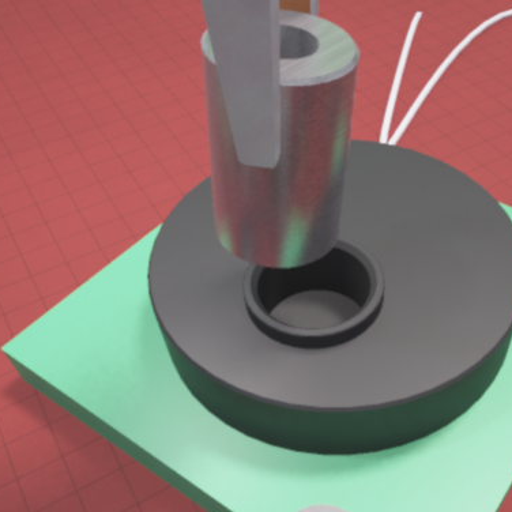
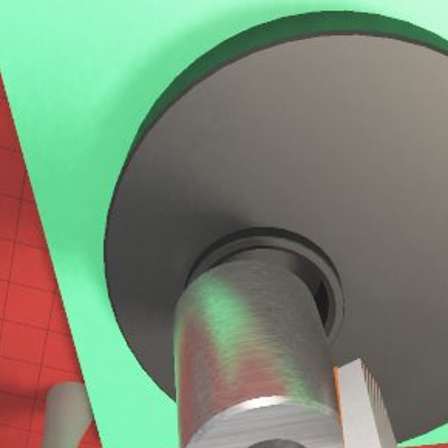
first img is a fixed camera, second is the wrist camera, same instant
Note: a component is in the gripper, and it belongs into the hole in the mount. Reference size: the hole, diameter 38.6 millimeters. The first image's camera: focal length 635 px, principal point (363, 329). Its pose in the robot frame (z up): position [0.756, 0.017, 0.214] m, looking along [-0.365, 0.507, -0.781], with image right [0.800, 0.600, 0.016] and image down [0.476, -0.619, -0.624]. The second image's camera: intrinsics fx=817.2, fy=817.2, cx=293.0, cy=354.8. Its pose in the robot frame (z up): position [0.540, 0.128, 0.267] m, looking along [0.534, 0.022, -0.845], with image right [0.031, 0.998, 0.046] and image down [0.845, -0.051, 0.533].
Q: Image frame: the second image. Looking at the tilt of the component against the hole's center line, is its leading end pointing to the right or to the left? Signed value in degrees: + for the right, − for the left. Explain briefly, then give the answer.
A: Leading end at (245, 324)
30 mm back along its center line: (258, 393)
If it were straight, that would be at (245, 388)
The difference has a component of 12.9 px to the right
At about 4.28 px/mm, that's 12.9 / 4.28 = 3.0 mm
Its tail end leans asin(3.0 / 30) = 6° that way, so its leading end points to the left
Answer: -6

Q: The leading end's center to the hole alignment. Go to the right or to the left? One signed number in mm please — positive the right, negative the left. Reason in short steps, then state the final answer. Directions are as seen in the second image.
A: Leading end at (245, 324), hole at (264, 311)
Gap along the axis ≈ 22.9 mm
Pushed straight in, it lands at (246, 284)
Its miss has a component of 17.4 px to the left
Scale that way ≈ 3.44 px/mm
Offset = 17.4 / 3.44 = 5.1 mm
Answer: 5.1

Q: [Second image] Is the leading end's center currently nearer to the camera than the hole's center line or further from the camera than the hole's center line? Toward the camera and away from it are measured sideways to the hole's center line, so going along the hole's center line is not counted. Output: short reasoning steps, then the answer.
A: The second image: leading end at (245, 324), hole at (264, 311)
The first image: leading end at (278, 225), hole at (313, 280)
Let g be the gap along the axis, d the offset away from the second image's camera, and s the offset to the right in the second image
s ≈ -5.1 mm
In the second image it looks 3.2 mm out along the axis: 0.49 g + 0.87 d + 0.02 s = 3.2
In the first image it looks 17.7 mm out along the axis: 0.68 g - 0.51 d + 0.52 s = 17.7
Solving: g = 23.0 mm, d = -9.2 mm
Answer: Nearer

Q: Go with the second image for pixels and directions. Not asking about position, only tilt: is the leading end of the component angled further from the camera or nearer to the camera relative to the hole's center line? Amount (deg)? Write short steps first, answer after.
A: If it were straight, the component would be seen about 30° from end-on
It's seen about 33° from end-on
Its tail end leans 33 - 30 = 3° further from the camera, so its leading end points nearer to the camera
Answer: Nearer, 3°
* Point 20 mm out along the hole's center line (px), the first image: (311, 236)
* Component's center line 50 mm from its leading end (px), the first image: (281, 70)
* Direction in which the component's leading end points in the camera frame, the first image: [-0.12, 0.66, 0.75]
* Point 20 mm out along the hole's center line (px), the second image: (265, 347)
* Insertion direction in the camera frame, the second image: [-0.05, -0.53, 0.84]
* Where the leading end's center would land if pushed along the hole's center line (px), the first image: (284, 276)
